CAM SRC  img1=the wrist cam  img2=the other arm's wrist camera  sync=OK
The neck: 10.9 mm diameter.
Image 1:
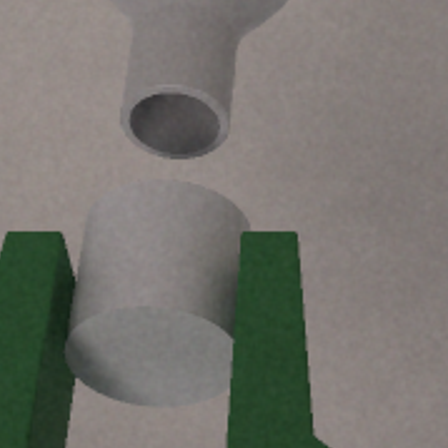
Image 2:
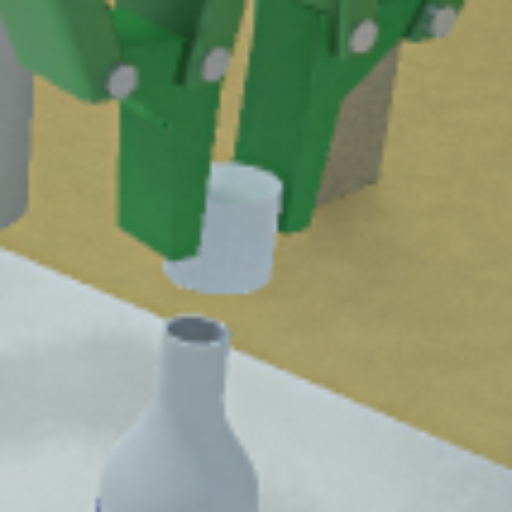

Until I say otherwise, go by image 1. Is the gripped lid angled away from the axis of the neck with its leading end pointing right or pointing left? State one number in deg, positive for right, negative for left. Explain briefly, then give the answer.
Leading end at (169,230)
10 mm back along its center line: (159,315)
If it were straight, that would be at (159,315)
The difference has a component of 0.0 px right
At about 11.02 px/mm, that's 0.0 / 11.02 = 0.0 mm
Its tail end leans asin(0.0 / 10) = 0° that way
Answer: 0
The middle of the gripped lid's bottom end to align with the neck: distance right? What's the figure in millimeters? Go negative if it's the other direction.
-0.7
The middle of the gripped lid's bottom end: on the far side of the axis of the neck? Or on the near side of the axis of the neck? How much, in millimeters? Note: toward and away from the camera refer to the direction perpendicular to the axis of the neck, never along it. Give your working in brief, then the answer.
Image 1: leading end at (169,230), neck at (174,124)
Image 2: leading end at (216,273), neck at (195,330)
Let g be the gap along the axis, d the offset away from image 1's camera, and s the offset to the right in image 1
s ≈ 0.7 mm
In image 1 it looks 10.3 mm out along the axis: 0.74 g + 0.68 d = 10.3
In image 2 it looks 9.0 mm out along the axis: 0.89 g - 0.39 d + 0.23 s = 9.0
Solving: g = 11.2 mm, d = 2.9 mm
Answer: far side, 2.9 mm
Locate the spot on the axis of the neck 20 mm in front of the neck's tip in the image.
(154,284)
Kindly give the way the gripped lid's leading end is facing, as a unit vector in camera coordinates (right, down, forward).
[0.00, -0.75, 0.66]
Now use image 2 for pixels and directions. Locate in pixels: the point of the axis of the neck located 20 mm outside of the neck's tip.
(208,213)
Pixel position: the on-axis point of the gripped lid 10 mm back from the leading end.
(223,212)
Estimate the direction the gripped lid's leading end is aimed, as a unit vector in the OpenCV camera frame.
[0.01, 0.88, 0.48]
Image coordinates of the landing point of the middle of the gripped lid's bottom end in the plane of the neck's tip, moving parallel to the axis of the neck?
(209,337)
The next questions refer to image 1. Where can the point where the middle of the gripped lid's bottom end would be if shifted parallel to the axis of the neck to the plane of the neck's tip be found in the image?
(179,145)
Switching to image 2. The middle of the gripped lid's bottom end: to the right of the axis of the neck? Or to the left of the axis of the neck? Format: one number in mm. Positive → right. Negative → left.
2.2
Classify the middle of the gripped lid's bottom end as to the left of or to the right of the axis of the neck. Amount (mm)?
right, 2.2 mm
